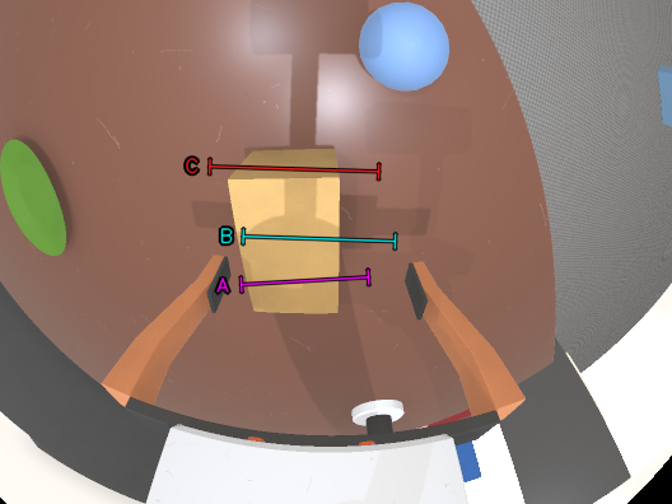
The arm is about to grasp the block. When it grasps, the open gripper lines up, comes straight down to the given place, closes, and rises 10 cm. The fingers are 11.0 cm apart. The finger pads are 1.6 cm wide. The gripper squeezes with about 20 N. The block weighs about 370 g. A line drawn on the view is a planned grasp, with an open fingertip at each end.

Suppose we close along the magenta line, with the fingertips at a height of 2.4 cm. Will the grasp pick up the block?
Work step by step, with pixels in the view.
Open fingertips: (241, 284) and (368, 277)
Way in: clear.
The fingers overlap it by 3.6 cm from their tips.
Width at the pads: 6.2 cm
Once gripped, the pads press on it head-on.
Weight: about 370 g
Center of mass: (293, 232), 5.3 cm horizontally from the middle of where it's gripped
The pads can hold that.
Answer: Yes
